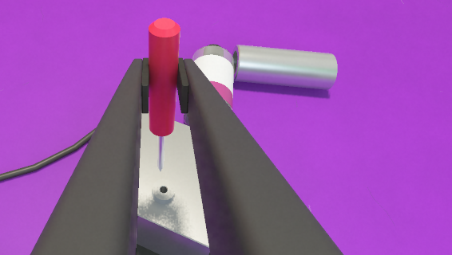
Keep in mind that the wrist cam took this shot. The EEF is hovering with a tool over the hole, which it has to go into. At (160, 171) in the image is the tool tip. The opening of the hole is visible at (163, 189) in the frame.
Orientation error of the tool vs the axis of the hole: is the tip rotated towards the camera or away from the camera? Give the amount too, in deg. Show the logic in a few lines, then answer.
Tip at (160, 171)
50 mm back along its center line: (162, 104)
If it were straight, that would be at (169, 110)
The difference has a component of 4.8 px away from the camera
At about 1.76 px/mm, that's 4.8 / 1.76 = 2.7 mm
Its back end leans asin(2.7 / 50) = 3° that way, so its tip points towards the camera
Answer: towards, 3°
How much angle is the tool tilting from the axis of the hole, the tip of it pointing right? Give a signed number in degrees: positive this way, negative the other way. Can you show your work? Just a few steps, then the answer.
Tip at (160, 171)
50 mm back along its center line: (162, 104)
If it were straight, that would be at (169, 110)
The difference has a component of 8.6 px left
At about 2.31 px/mm, that's 8.6 / 2.31 = 3.7 mm
Its back end leans asin(3.7 / 50) = 4° that way, so its tip points right
Answer: 4
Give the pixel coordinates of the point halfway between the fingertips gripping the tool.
(162, 70)
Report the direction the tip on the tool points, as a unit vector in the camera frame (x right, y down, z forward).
[0.00, 0.77, 0.64]
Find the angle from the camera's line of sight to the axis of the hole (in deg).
28°
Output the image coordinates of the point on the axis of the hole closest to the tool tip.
(166, 171)
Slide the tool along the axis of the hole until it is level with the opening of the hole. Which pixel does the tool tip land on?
(157, 189)
